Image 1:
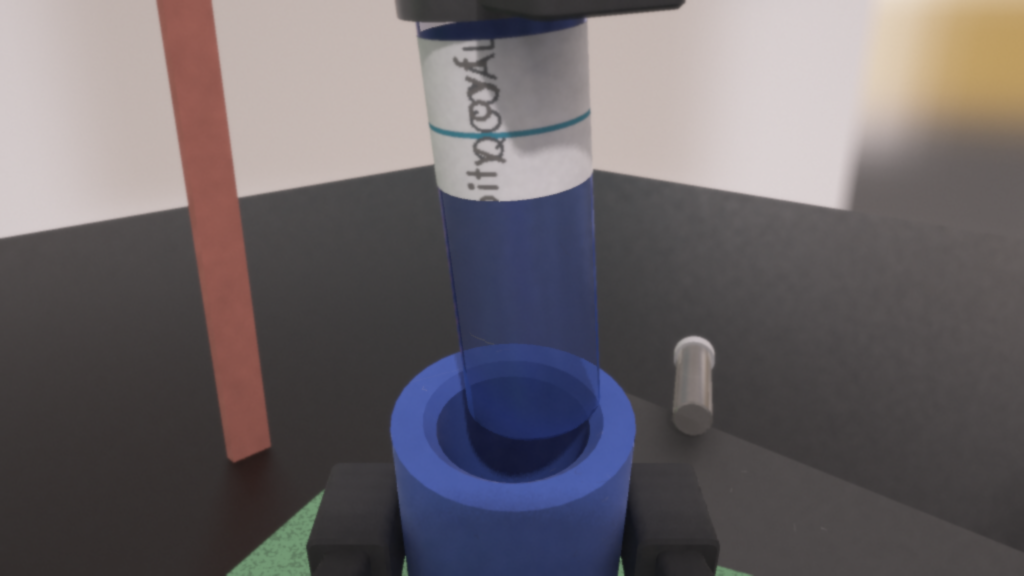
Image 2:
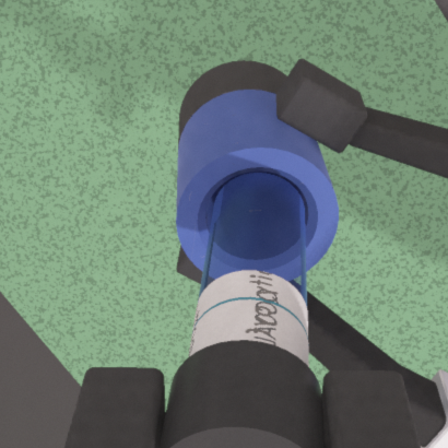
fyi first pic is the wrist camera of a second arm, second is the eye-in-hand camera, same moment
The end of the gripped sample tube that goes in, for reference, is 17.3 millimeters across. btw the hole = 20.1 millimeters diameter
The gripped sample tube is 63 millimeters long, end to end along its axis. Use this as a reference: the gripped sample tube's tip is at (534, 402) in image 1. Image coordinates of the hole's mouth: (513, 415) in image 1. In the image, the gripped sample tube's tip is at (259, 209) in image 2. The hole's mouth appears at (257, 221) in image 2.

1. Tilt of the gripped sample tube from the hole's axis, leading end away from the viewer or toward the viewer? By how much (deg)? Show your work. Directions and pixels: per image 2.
If it were straight, the gripped sample tube would be seen about 31° from end-on
It's seen about 32° from end-on
Its back end leans 32 - 31 = 1° away from the viewer, so its leading end points toward the viewer
Answer: 1° toward
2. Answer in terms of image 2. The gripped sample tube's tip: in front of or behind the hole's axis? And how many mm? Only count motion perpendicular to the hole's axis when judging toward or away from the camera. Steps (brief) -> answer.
Image 2: leading end at (259, 209), hole at (257, 221)
Image 1: leading end at (534, 402), hole at (513, 415)
Let g be the gap along the axis, d the offset away from image 2's camera, and s the offset to the right in image 2
s ≈ 0.6 mm
In image 2 it looks -2.1 mm out along the axis: 0.52 g + 0.85 d = -2.1
In image 1 it looks 1.8 mm out along the axis: 0.74 g - 0.42 d - 0.52 s = 1.8
Solving: g = 1.1 mm, d = -3.1 mm
Answer: 3.1 mm in front
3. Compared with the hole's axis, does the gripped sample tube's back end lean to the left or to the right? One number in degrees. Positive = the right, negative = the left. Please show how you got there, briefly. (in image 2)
Leading end at (259, 209)
50 mm back along its center line: (245, 405)
If it were straight, that would be at (288, 397)
The difference has a component of 44.4 px to the left
At about 7.44 px/mm, that's 44.4 / 7.44 = 6.0 mm
Its back end leans asin(6.0 / 50) = 7° that way, so its leading end points to the right
Answer: -7
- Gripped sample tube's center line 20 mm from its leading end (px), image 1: (522, 264)
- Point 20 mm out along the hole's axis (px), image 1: (513, 284)
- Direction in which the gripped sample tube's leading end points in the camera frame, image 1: [0.08, 0.89, 0.45]
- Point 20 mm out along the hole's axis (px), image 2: (267, 281)
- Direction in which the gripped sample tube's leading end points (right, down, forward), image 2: [0.06, -0.48, 0.88]
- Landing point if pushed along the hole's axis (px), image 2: (258, 207)
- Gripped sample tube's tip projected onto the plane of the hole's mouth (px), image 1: (534, 408)
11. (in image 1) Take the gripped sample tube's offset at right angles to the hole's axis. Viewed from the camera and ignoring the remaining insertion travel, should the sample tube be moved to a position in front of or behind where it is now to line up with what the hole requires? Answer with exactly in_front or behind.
in_front
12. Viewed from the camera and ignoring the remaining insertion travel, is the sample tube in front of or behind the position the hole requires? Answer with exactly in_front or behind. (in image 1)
behind
